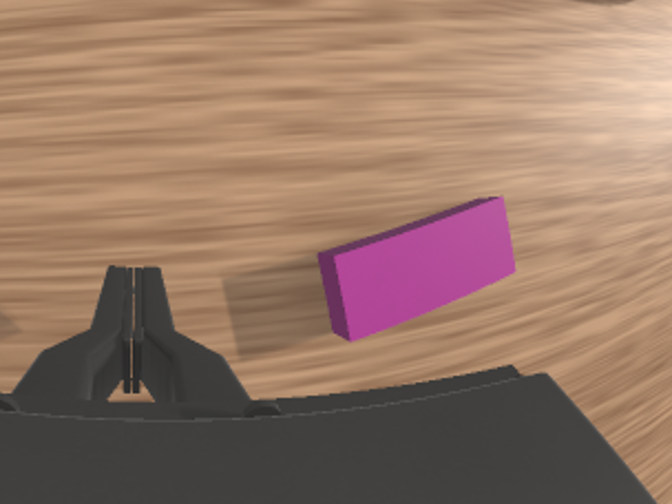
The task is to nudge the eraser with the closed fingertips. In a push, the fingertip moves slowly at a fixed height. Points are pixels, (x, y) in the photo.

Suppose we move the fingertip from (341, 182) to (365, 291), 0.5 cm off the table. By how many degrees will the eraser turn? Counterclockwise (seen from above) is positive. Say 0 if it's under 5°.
39
